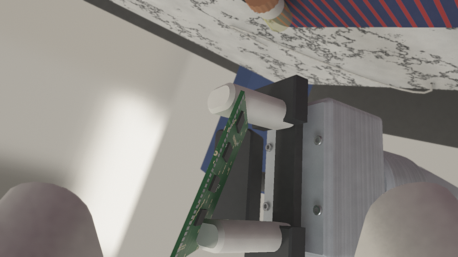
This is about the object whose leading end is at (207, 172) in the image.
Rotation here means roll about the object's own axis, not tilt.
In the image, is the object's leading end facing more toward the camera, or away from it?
toward
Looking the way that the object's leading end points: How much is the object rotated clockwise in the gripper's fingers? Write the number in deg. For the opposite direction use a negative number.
-18
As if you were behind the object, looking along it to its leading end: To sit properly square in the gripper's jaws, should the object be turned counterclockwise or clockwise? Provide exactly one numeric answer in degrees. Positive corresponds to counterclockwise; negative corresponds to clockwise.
-18
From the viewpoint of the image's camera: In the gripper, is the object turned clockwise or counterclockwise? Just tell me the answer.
clockwise
